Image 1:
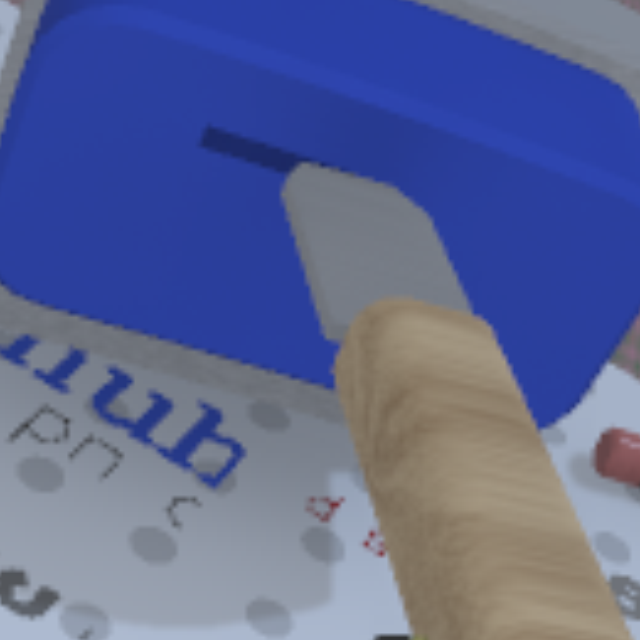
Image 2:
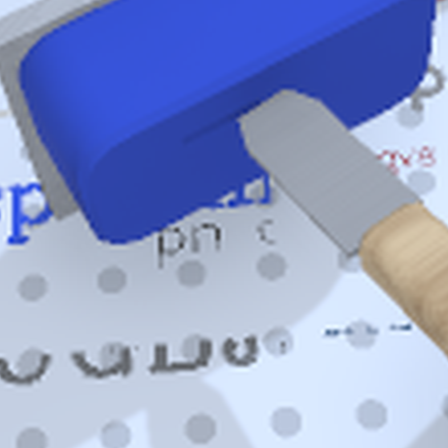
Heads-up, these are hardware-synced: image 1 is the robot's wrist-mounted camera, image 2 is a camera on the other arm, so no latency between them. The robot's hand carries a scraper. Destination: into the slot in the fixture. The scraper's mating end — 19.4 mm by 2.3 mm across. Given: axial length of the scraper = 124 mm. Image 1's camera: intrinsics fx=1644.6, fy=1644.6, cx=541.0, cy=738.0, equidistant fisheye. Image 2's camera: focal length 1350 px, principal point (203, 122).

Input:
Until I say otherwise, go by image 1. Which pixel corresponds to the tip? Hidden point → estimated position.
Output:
(345, 177)
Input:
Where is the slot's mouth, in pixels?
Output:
(276, 159)
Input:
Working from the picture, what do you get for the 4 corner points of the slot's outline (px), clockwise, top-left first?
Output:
(207, 125), (353, 173), (343, 193), (198, 146)
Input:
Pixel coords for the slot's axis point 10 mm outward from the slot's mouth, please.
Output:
(274, 200)
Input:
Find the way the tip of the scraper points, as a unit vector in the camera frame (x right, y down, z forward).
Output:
[-0.26, -0.70, 0.66]
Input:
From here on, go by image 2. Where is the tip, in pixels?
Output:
(262, 105)
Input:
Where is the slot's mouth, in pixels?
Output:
(223, 121)
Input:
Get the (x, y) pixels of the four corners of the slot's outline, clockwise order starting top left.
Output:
(181, 138), (262, 96), (263, 104), (183, 146)
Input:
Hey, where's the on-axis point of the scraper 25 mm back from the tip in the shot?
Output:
(330, 174)
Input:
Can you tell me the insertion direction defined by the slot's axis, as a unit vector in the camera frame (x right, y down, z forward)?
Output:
[-0.48, -0.73, 0.49]
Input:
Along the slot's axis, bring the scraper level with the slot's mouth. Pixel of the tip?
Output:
(257, 99)
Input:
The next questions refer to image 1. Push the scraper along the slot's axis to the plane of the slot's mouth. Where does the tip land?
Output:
(345, 169)
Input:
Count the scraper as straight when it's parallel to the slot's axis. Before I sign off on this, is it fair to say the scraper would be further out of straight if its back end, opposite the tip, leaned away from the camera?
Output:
No
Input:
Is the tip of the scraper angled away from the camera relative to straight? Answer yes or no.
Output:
yes
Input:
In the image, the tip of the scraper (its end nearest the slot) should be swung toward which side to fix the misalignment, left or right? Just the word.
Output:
right
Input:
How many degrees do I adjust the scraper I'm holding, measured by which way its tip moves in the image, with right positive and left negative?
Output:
9°
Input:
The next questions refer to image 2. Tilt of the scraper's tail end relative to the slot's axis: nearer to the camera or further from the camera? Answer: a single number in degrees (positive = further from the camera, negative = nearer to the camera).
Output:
-7
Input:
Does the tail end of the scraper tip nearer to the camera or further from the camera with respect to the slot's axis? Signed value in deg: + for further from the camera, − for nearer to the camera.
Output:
-7
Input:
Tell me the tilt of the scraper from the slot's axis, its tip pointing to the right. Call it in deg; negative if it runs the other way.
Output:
-8
